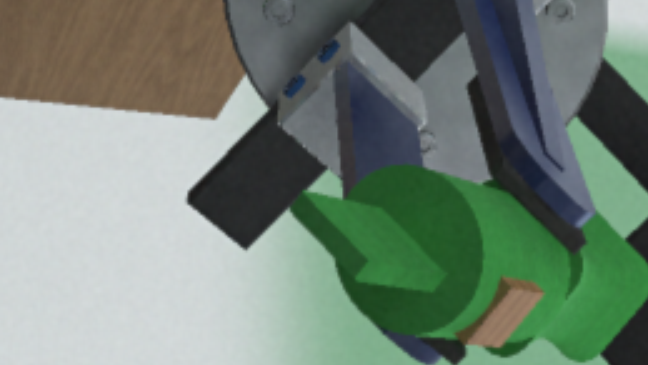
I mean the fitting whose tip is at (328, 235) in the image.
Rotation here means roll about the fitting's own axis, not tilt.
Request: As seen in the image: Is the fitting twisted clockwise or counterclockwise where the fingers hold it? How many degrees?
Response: Counterclockwise, 5.7°

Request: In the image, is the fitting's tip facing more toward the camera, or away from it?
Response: Toward
